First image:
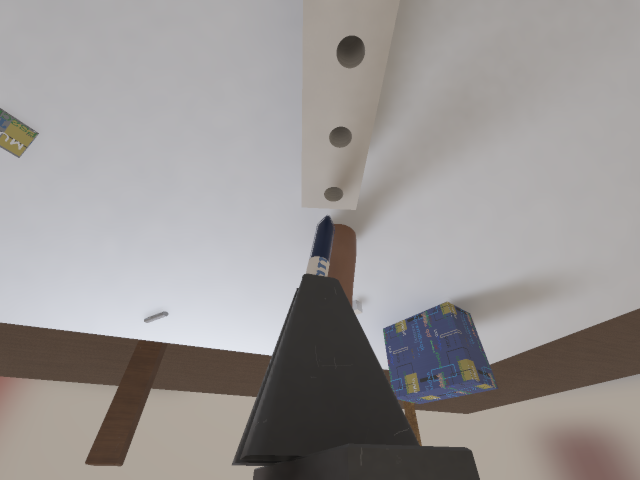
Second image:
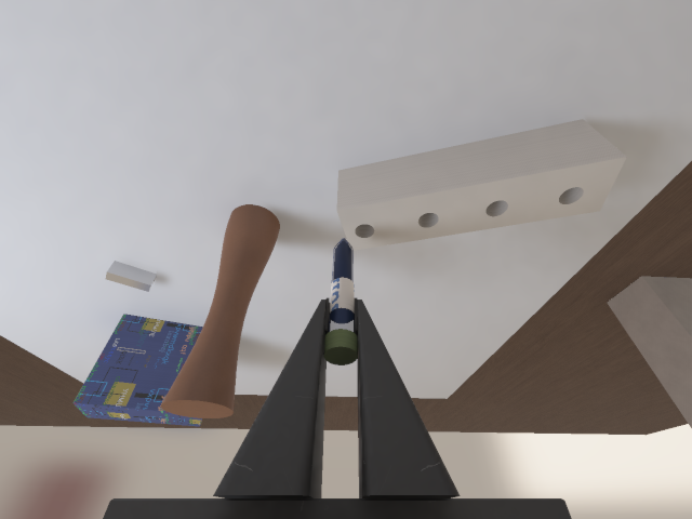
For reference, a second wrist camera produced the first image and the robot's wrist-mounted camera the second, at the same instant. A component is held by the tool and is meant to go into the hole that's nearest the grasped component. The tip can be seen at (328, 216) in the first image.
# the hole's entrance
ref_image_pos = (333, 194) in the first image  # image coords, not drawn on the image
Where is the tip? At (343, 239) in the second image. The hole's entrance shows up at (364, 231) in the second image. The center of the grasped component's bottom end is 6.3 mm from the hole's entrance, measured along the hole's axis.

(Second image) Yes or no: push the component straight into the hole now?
No. Tilt the component's tail end 9° to the far side, pivoting on its tip. Shift the component 12 mm right. Then guide it straight in.
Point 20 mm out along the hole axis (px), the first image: (334, 219)
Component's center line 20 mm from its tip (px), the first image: (323, 241)
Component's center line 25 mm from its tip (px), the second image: (342, 270)
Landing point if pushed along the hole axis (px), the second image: (343, 231)
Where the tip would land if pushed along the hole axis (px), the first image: (328, 208)
